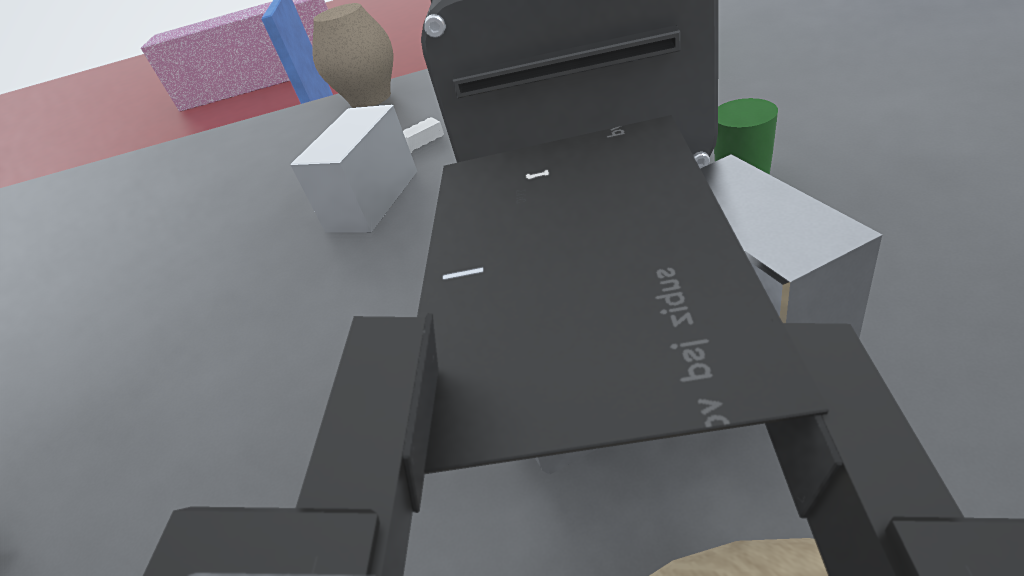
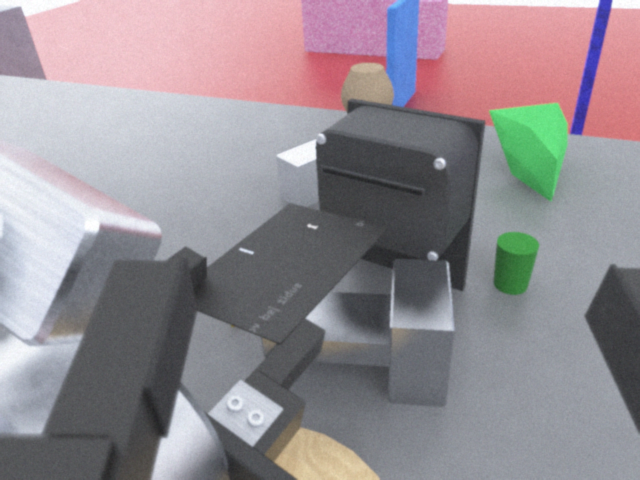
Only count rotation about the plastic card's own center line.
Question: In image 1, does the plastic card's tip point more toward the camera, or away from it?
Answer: away
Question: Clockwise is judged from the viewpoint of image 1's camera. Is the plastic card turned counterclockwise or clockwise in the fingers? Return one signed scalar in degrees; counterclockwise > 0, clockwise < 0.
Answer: +14
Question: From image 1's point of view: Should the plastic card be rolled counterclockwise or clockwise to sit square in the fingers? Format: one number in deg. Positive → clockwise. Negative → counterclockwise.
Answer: +14
